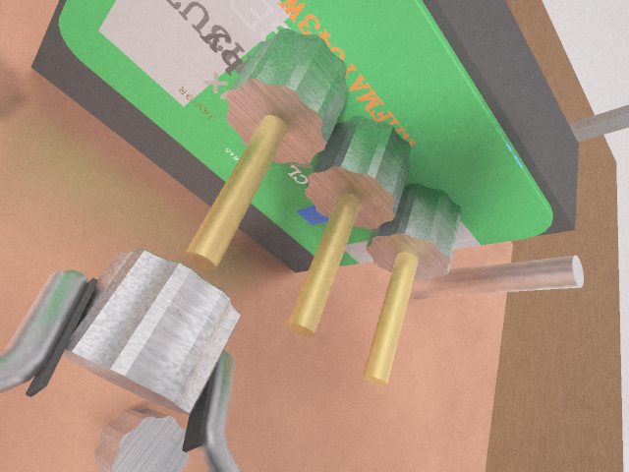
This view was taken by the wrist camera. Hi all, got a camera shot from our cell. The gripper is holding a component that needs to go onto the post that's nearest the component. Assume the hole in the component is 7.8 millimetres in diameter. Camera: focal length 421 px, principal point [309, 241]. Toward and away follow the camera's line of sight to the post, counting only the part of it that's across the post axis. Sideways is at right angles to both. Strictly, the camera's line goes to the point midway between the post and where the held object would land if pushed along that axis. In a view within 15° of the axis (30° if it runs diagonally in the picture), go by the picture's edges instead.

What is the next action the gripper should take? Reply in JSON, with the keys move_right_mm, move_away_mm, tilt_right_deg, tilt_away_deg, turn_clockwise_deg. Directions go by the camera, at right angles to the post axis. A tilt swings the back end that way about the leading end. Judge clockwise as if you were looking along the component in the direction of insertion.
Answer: {"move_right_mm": 1.0, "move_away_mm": -3.7, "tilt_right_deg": 3, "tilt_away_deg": 1, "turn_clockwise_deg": 0}
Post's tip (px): [200, 261]
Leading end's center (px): [180, 288]
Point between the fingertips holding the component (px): [155, 319]
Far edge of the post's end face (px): [197, 266]
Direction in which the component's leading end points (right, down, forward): [0.37, -0.78, 0.50]
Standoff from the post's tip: 6 mm
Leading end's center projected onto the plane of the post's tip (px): [193, 264]
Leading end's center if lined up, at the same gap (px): [187, 286]
